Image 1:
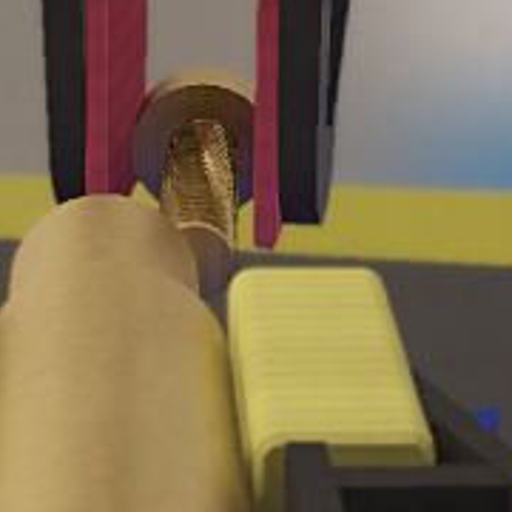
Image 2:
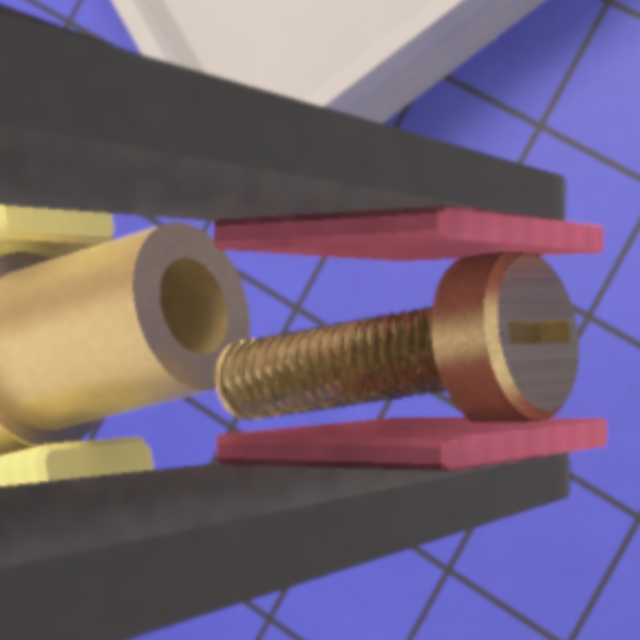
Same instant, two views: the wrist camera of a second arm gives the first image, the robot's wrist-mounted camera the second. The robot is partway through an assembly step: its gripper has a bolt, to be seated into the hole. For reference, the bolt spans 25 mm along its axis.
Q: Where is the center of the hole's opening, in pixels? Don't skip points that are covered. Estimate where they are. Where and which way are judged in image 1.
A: [104, 281]

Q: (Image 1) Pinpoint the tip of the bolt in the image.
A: [194, 261]

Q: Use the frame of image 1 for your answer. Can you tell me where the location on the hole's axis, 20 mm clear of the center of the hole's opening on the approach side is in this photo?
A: [104, 183]

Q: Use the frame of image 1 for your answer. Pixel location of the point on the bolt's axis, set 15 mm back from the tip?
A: [200, 179]

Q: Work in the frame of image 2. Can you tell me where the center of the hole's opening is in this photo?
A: [194, 305]

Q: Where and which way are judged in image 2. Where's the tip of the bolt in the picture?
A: [241, 381]

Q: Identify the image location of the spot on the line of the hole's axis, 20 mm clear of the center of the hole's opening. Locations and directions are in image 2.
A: [418, 242]

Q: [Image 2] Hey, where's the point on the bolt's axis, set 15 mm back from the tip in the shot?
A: [408, 353]

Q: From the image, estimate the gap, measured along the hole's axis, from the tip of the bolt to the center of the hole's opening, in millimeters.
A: 3.2

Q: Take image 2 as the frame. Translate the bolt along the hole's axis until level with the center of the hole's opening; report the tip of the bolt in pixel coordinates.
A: [207, 390]

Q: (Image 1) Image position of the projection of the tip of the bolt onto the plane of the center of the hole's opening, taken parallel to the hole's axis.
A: [196, 278]

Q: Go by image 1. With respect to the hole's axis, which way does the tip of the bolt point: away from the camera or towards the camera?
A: Away

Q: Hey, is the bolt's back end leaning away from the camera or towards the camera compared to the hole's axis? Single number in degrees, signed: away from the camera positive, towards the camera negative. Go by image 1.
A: -3

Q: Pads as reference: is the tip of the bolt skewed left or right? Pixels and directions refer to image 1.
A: Right

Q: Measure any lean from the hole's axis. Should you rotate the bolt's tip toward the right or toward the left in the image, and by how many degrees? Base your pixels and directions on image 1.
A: Toward the right, 4°

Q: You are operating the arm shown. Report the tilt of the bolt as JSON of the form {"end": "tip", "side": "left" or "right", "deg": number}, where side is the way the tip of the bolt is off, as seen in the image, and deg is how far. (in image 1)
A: {"end": "tip", "side": "left", "deg": 4}

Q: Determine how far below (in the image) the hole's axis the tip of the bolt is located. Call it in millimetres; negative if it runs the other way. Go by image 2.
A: 6.2

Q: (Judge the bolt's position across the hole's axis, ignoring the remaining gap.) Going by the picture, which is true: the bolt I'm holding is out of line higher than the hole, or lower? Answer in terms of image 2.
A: lower
